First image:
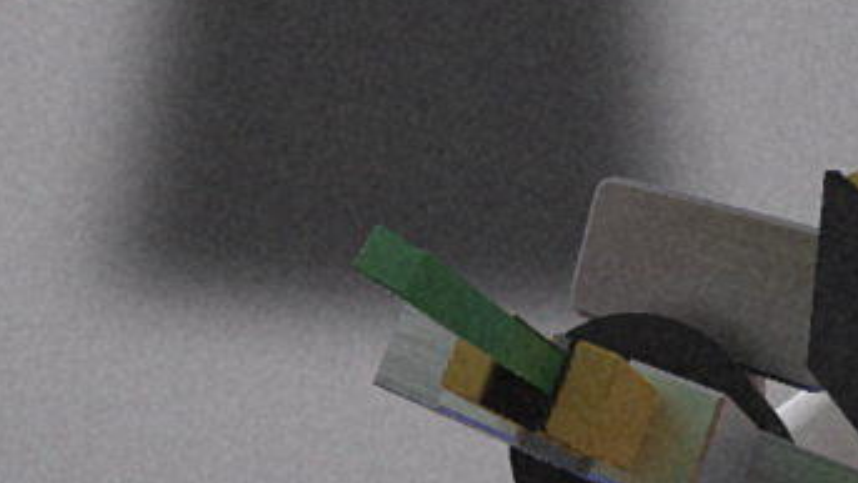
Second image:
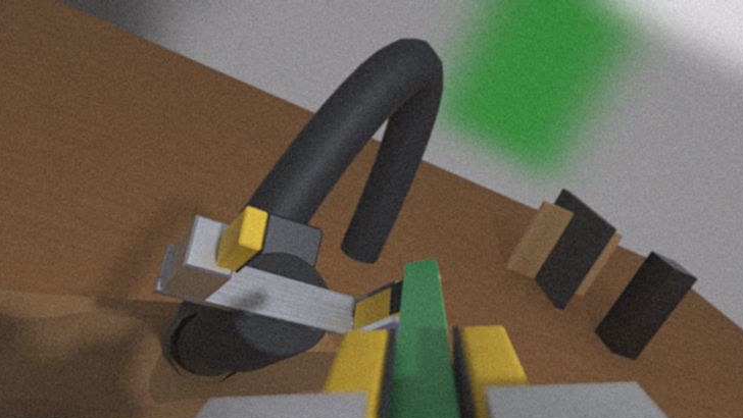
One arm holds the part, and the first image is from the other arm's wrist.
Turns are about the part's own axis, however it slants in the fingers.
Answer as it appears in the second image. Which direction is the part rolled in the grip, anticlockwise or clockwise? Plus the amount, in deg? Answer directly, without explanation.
Anticlockwise, 9 degrees
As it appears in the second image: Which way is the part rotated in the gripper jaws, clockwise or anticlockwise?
Anticlockwise
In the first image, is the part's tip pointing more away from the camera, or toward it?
Toward
